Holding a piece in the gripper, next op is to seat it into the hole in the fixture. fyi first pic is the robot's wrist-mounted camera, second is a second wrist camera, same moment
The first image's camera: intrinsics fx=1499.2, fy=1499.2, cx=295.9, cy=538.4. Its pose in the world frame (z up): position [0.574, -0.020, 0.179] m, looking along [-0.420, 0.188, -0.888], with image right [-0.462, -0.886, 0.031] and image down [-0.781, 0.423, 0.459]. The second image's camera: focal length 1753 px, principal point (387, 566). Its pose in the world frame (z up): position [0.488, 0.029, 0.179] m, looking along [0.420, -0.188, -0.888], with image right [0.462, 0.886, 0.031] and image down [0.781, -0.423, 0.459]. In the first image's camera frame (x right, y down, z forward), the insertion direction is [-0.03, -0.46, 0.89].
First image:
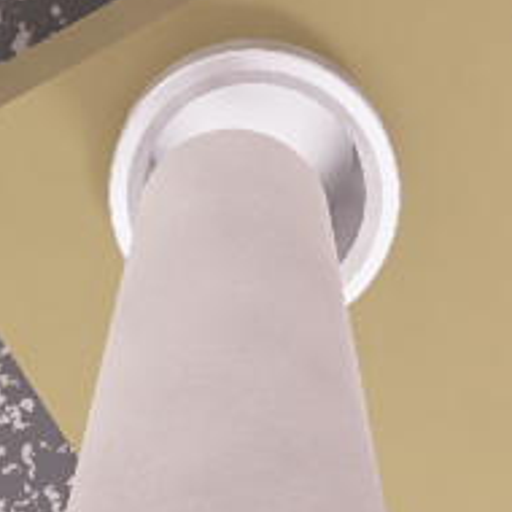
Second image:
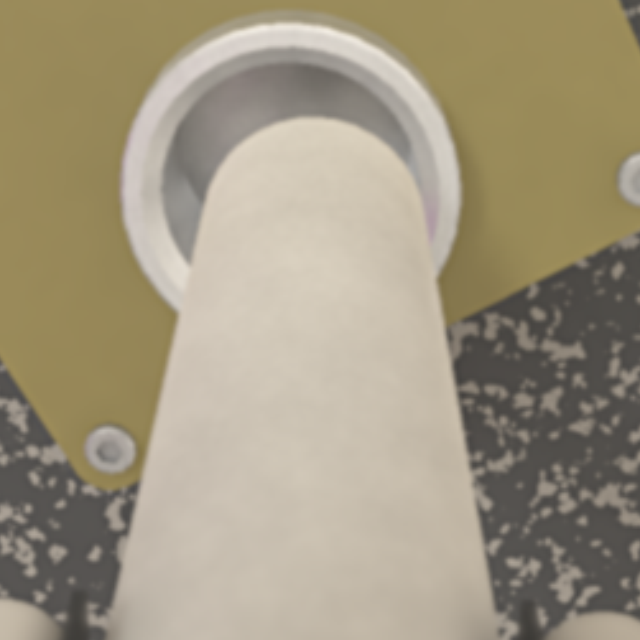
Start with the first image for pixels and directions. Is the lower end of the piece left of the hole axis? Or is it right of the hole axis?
left

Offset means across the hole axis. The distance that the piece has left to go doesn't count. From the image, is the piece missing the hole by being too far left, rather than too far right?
Yes

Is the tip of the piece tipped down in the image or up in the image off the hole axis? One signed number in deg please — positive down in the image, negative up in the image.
0

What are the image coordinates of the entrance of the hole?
(255, 201)

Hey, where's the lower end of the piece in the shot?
(234, 224)

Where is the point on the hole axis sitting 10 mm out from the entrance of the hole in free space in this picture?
(255, 223)

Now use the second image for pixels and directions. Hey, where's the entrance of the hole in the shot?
(291, 198)

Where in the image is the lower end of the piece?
(314, 228)

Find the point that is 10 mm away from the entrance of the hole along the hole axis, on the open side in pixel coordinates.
(289, 225)

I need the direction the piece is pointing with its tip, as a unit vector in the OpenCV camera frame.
[-0.03, -0.46, 0.89]

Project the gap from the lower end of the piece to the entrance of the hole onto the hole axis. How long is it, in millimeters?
10.9 mm

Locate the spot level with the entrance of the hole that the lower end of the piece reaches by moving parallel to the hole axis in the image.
(314, 199)

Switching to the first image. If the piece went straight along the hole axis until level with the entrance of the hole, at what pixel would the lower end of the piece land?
(234, 201)

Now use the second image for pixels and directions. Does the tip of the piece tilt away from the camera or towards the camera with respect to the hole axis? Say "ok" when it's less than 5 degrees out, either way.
ok

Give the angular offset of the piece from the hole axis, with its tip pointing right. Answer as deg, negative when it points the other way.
0
